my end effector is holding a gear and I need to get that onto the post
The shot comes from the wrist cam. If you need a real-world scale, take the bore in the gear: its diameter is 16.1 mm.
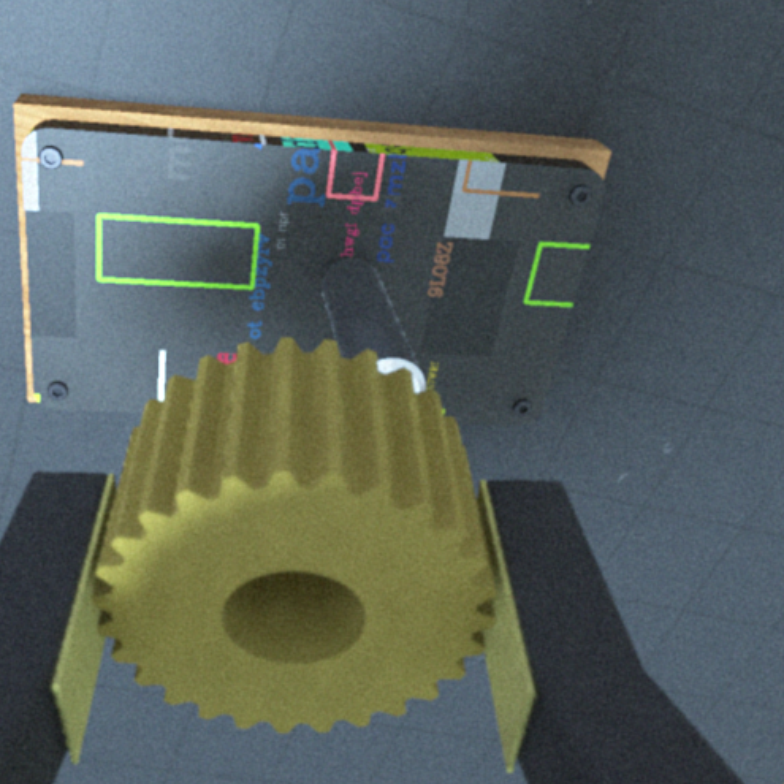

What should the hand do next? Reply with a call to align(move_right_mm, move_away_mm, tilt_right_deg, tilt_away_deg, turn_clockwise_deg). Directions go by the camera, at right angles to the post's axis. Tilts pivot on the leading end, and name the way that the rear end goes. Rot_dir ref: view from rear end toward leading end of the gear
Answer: align(16.7, 13.4, 8, -4, 0)
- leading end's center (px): (296, 476)
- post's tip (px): (390, 394)
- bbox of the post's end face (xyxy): [360, 368, 419, 419]
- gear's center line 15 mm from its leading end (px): (294, 564)
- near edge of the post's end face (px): (384, 369)
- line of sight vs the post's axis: 34°
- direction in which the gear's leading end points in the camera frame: [0.01, -0.58, 0.81]
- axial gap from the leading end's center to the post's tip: 32.8 mm
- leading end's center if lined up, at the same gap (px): (435, 519)
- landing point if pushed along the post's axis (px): (276, 355)
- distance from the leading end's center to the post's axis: 21.4 mm
